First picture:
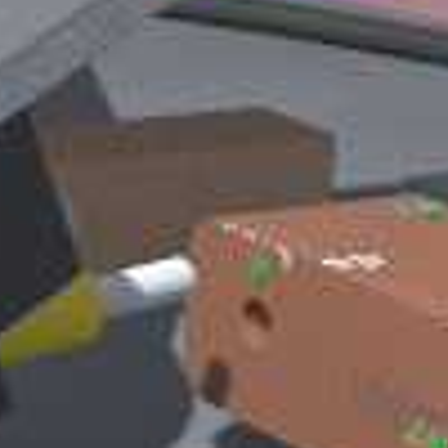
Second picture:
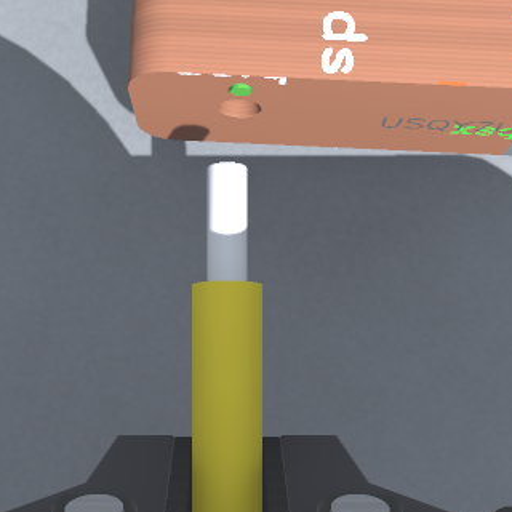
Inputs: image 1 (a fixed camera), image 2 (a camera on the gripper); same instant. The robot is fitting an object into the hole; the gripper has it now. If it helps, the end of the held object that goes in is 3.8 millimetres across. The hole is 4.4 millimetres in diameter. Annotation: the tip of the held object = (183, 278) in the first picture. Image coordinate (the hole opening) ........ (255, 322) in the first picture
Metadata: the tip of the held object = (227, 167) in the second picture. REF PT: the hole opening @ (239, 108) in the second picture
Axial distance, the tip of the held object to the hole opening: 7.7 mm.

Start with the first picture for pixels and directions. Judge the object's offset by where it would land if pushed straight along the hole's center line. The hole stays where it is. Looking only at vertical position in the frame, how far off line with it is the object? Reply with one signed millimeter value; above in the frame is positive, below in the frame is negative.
+4.8 mm
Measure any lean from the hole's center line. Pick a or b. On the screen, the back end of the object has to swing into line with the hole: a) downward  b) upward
b
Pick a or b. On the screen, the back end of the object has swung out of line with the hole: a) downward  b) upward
a
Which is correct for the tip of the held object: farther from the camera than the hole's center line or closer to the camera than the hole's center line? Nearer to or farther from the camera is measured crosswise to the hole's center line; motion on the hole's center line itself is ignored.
closer
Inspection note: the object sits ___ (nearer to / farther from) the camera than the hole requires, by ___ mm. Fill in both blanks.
Nearer to, 0.8 mm
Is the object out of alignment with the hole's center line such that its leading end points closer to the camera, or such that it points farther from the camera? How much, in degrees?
1° farther
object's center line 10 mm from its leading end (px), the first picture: (91, 300)
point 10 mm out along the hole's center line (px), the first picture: (165, 336)
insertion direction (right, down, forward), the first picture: [0.79, -0.19, 0.59]
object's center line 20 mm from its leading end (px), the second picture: (227, 375)
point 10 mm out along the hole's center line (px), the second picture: (235, 205)
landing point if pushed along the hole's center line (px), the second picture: (230, 88)
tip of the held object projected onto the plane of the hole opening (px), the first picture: (253, 268)
